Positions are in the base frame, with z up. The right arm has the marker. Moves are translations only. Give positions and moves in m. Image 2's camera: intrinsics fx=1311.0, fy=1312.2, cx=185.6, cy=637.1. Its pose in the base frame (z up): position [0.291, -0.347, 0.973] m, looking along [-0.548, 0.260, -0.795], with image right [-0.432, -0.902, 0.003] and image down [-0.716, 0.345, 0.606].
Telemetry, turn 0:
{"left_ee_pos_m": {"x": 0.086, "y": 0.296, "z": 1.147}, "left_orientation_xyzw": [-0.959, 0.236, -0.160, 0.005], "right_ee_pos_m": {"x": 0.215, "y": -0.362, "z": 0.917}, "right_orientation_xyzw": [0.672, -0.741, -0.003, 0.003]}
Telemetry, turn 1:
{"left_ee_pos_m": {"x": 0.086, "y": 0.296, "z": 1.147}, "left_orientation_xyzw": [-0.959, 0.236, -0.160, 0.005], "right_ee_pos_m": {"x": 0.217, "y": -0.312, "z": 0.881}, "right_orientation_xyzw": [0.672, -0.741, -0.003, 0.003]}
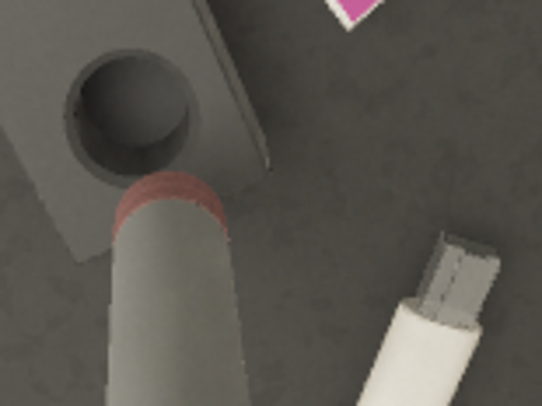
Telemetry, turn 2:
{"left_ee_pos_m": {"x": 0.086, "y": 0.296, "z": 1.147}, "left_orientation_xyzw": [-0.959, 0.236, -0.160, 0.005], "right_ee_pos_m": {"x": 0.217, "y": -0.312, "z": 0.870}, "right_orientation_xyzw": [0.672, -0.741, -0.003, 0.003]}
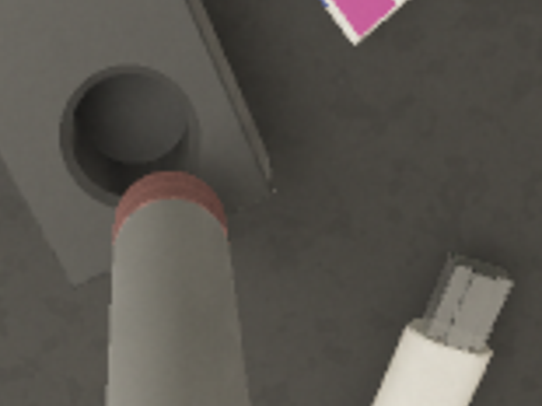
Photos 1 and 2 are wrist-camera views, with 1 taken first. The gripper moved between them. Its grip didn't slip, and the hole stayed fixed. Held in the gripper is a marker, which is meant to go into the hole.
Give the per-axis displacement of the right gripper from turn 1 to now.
{"x": 0.000, "y": 0.000, "z": -0.011}
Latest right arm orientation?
[0.672, -0.741, -0.003, 0.003]
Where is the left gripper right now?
{"x": 0.086, "y": 0.296, "z": 1.147}
